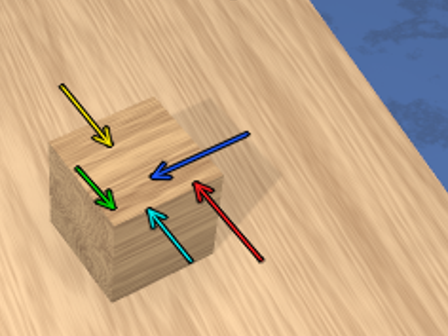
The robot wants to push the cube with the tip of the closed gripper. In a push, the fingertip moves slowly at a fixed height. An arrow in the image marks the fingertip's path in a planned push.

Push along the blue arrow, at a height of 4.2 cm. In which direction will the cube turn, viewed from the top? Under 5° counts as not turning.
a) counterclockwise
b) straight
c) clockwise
b
